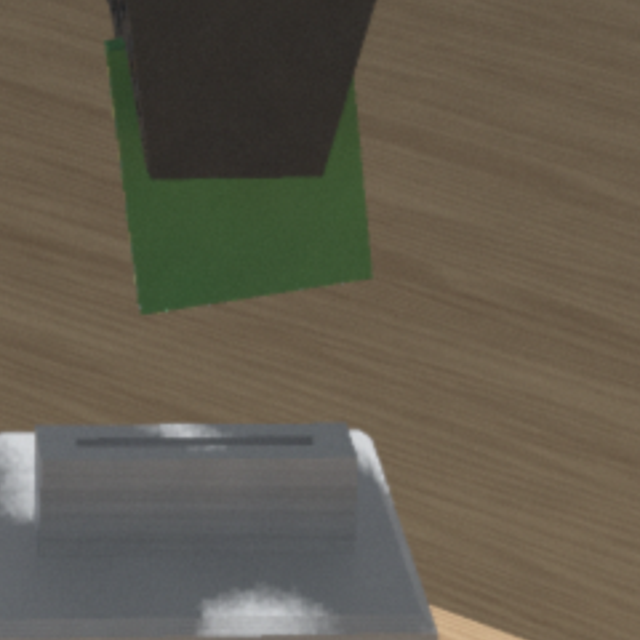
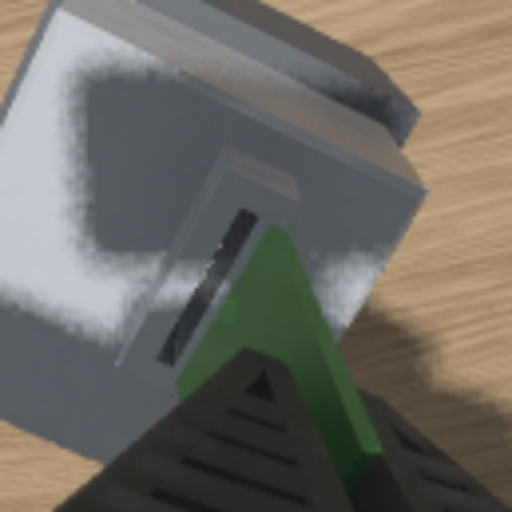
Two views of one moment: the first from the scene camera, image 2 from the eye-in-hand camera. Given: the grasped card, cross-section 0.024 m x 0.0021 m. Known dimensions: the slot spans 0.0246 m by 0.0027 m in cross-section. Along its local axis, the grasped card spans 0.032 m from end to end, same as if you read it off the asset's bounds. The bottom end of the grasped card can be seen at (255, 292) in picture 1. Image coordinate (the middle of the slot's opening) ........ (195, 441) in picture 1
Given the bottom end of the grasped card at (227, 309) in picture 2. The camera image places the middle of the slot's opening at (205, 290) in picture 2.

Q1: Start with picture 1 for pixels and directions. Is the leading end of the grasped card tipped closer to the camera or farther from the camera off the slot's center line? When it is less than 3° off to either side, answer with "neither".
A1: farther
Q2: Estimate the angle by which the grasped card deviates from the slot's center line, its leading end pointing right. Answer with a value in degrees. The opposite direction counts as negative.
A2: 7
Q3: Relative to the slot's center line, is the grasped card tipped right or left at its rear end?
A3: left
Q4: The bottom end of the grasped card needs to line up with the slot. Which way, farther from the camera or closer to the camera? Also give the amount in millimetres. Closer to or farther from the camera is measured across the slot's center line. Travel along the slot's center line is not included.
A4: closer, 1 mm
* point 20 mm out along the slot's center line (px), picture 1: (199, 256)
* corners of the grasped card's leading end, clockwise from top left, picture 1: (138, 305), (369, 268), (373, 279), (140, 316)
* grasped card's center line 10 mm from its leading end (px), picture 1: (246, 211)
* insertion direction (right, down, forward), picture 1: [-0.04, 0.93, 0.37]
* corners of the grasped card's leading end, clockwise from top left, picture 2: (269, 224), (286, 228), (190, 384), (174, 380)
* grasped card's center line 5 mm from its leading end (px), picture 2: (237, 339)
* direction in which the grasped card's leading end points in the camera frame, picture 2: [-0.18, -0.46, 0.87]
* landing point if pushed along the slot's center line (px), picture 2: (225, 253)
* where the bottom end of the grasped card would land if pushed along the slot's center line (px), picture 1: (251, 440)
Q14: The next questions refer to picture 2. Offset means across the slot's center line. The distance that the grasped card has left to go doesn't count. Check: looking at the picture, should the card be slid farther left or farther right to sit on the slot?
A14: Farther left
